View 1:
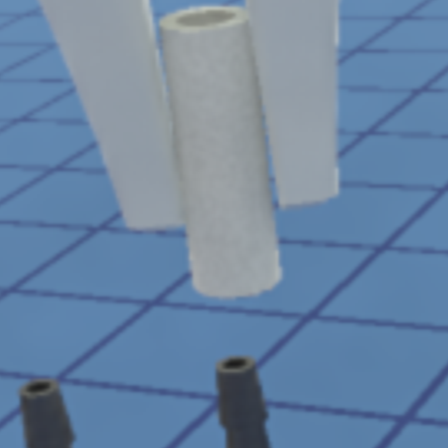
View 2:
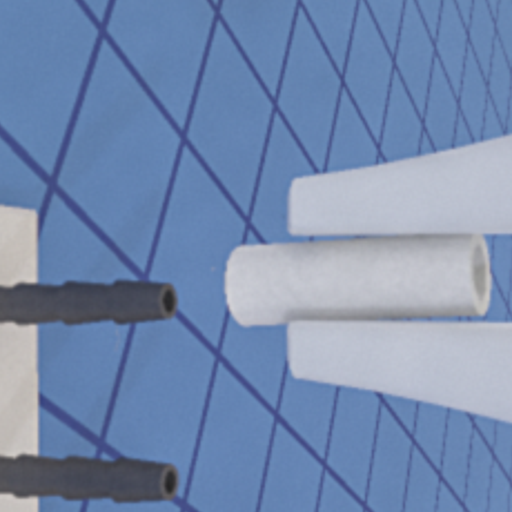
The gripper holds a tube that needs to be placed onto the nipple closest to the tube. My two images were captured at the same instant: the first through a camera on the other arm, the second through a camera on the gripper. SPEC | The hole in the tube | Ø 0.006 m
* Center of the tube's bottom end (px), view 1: (237, 282)
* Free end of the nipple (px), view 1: (235, 363)
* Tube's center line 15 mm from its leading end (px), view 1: (220, 147)
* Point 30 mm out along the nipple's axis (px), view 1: (193, 96)
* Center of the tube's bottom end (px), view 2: (241, 286)
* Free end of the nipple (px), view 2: (168, 301)
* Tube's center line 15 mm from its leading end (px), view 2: (363, 279)
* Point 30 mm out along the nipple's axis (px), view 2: (409, 296)
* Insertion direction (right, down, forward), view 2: [-0.93, 0.03, 0.35]
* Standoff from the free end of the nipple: 9.5 mm
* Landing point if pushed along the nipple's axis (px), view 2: (169, 287)
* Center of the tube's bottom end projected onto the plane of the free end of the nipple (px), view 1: (249, 362)

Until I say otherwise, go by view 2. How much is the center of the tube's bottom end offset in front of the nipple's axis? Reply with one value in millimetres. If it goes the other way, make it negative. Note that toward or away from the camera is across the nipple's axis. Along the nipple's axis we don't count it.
-0.3

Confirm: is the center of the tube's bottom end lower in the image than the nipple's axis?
No

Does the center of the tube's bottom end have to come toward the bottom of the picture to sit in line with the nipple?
Yes

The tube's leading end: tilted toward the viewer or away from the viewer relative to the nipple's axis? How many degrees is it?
0 degrees

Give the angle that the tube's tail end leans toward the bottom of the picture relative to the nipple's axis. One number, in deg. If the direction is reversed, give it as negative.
-2

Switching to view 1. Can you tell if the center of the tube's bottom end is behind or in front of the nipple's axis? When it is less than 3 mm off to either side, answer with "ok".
ok
